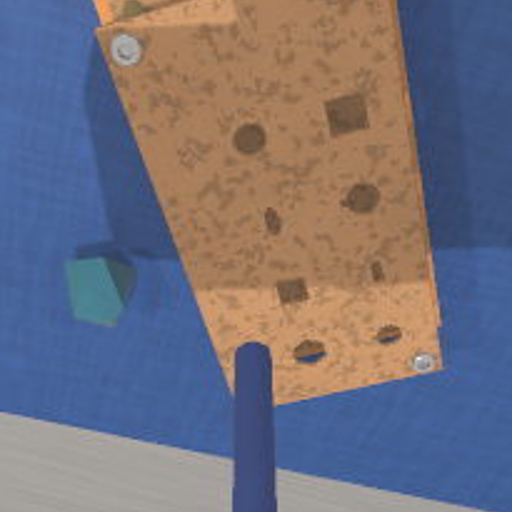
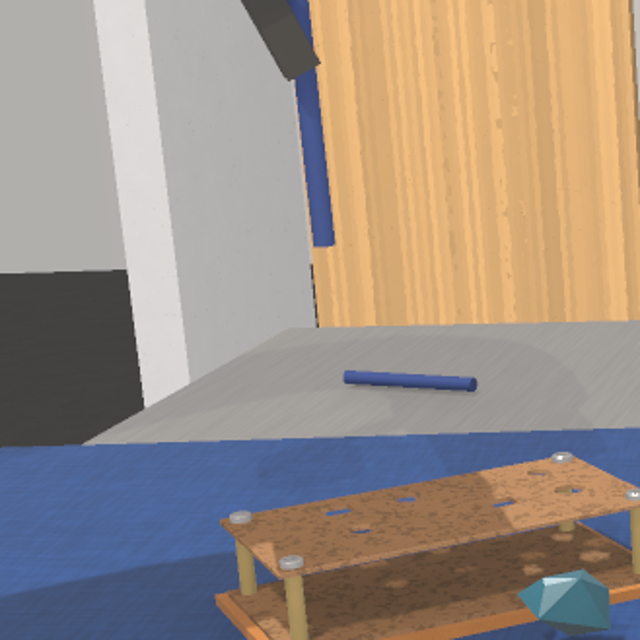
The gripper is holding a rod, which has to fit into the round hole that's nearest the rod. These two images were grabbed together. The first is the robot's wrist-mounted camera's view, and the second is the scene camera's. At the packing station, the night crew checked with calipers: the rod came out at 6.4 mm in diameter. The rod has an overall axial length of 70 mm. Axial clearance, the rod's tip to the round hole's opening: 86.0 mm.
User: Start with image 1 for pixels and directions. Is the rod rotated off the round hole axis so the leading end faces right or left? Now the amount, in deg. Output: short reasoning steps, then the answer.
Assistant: Leading end at [252, 356]
30 mm back along its center line: [254, 482]
If it were straight, that would be at [258, 484]
The difference has a component of 3.8 px left
At about 6.71 px/mm, that's 3.8 / 6.71 = 0.6 mm
Its rear end leans asin(0.6 / 30) = 1° that way, so its leading end points right
Final answer: Right, 1°
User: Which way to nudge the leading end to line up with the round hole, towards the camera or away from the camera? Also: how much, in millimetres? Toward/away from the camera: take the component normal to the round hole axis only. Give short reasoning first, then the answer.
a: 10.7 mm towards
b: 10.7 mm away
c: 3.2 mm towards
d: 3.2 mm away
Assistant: Image 1: leading end at [252, 356], round hole at [250, 141]
Image 2: leading end at [324, 245], round hole at [363, 528]
Let g be the gap along the axis, d the offset away from image 1's camera, and s the offset to the right in image 1
s ≈ -1.6 mm
In image 1 it looks 34.8 mm out along the axis: 0.44 g + 0.9 d + 0.01 s = 34.8
In image 2 it looks 81.7 mm out along the axis: 0.96 g + 0.03 d + 0.29 s = 81.7
Solving: g = 85.7 mm, d = -3.2 mm
Final answer: d
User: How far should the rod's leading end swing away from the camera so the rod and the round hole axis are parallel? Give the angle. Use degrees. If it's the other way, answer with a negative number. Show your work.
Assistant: Leading end at [252, 356]
30 mm back along its center line: [254, 482]
If it were straight, that would be at [258, 484]
The difference has a component of 2.0 px towards the camera
At about 4.55 px/mm, that's 2.0 / 4.55 = 0.4 mm
Its rear end leans asin(0.4 / 30) = 1° that way, so its leading end points away from the camera
Final answer: -1
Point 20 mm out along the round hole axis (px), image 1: [252, 182]
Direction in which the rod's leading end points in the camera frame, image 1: [0.00, -0.71, 0.70]
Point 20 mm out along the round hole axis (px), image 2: [356, 464]
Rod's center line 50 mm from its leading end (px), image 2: [304, 68]
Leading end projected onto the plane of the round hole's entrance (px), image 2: [352, 531]
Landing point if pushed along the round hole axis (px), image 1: [243, 128]
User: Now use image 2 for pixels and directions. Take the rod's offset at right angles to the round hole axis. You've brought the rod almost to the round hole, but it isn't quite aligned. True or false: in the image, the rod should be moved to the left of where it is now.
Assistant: False
